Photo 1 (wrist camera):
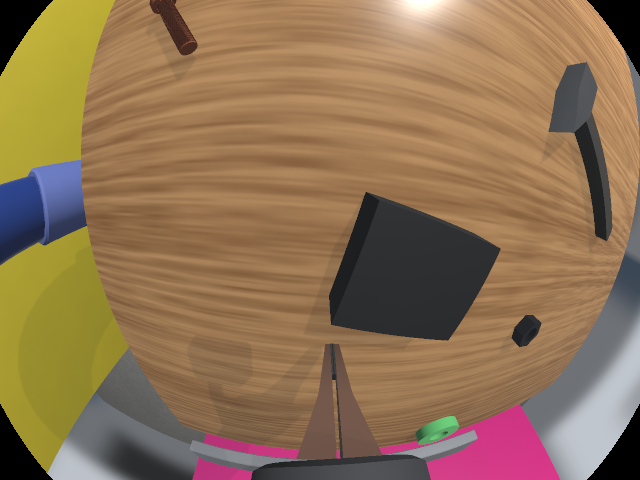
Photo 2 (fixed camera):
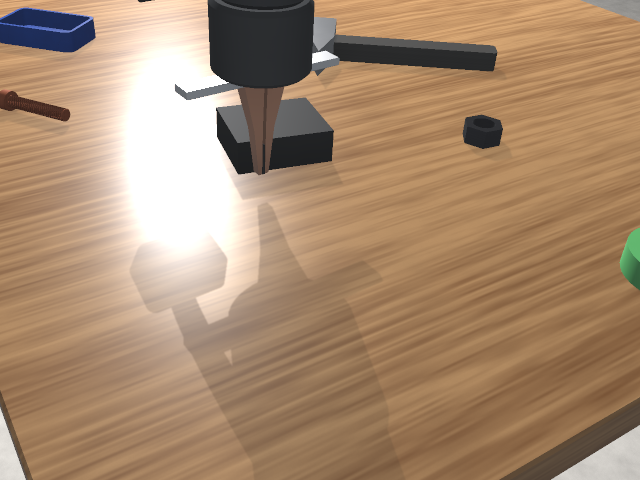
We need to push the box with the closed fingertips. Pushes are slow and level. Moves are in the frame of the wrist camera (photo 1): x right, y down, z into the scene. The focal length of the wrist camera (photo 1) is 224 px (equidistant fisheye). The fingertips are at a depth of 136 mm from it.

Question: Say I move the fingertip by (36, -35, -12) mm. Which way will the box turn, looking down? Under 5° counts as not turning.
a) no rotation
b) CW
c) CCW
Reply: a

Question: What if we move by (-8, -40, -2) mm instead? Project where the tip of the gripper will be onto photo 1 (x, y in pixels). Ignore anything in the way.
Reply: (320, 290)

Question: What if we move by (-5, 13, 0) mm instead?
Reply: (324, 363)
